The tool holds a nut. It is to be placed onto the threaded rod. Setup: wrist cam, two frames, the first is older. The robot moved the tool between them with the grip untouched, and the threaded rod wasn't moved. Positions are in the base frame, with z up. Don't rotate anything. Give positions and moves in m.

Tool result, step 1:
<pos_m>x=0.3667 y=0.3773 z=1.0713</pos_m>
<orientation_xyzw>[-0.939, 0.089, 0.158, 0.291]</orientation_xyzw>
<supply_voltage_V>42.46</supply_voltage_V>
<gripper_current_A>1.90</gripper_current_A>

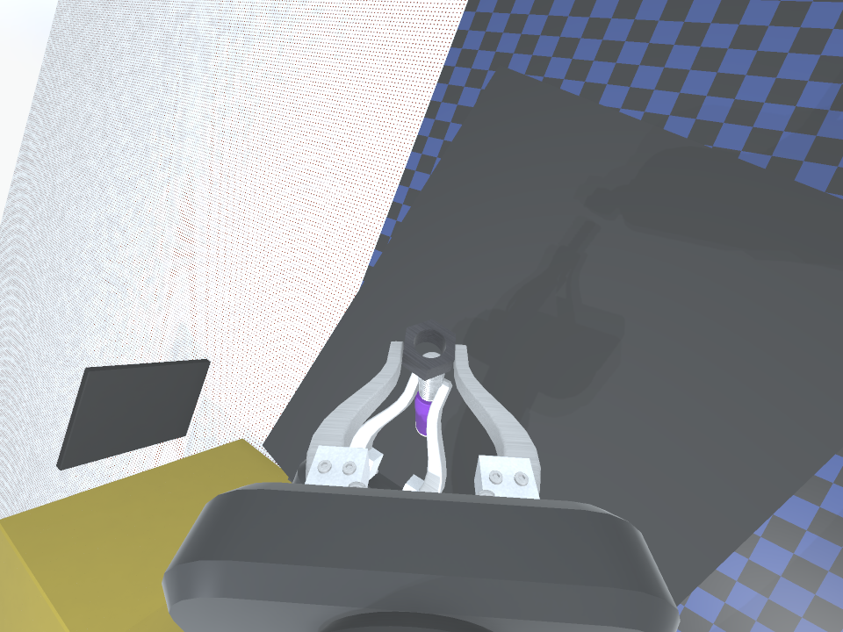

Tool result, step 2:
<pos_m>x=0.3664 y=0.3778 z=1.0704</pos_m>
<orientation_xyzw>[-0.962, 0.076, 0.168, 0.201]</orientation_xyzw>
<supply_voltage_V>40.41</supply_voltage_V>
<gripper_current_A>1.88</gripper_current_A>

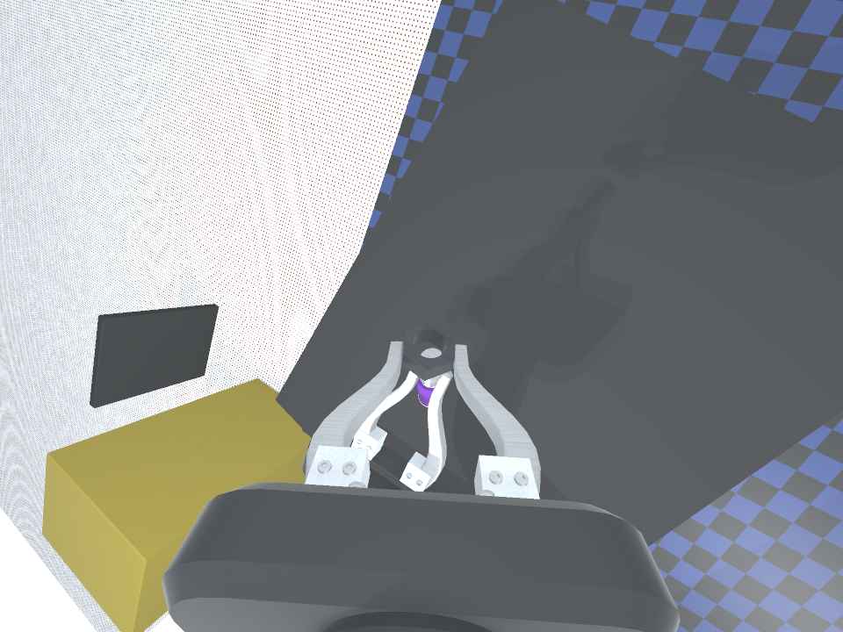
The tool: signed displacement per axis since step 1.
x=-0.0003 y=0.0005 z=-0.0009
